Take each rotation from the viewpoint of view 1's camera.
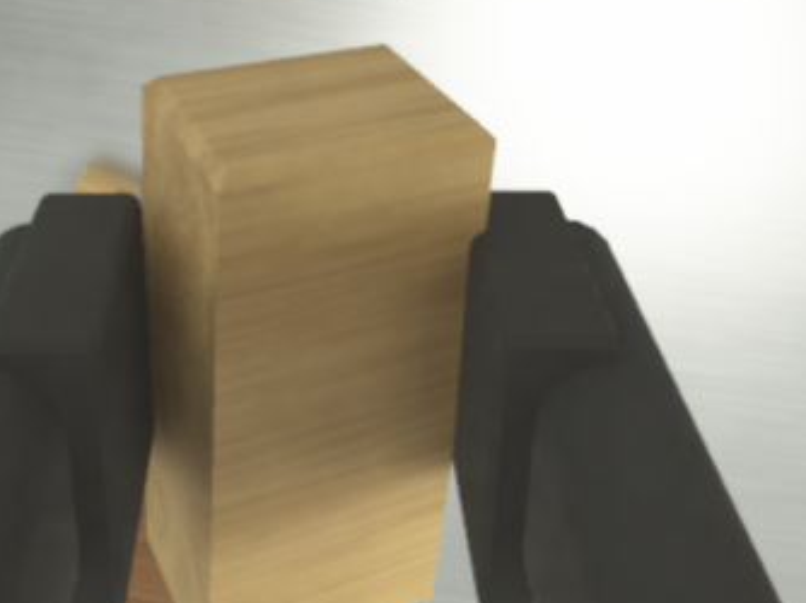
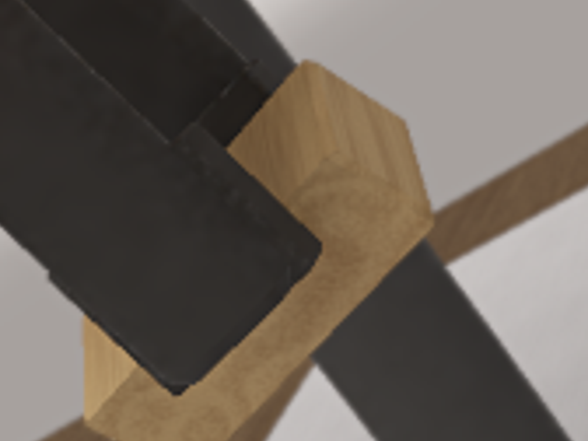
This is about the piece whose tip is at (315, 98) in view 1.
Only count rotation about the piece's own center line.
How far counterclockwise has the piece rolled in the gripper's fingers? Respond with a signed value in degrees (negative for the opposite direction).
+24

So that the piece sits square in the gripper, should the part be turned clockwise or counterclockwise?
Clockwise
